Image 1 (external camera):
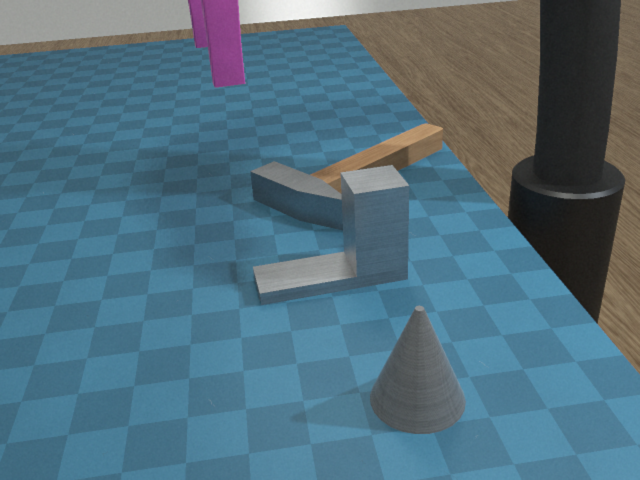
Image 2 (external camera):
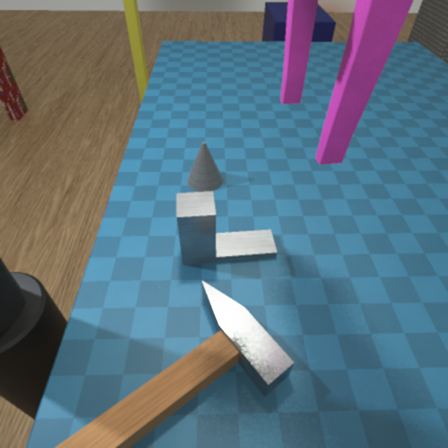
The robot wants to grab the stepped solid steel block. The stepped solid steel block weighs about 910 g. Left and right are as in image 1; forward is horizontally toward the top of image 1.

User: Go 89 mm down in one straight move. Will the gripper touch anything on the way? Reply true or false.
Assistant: false
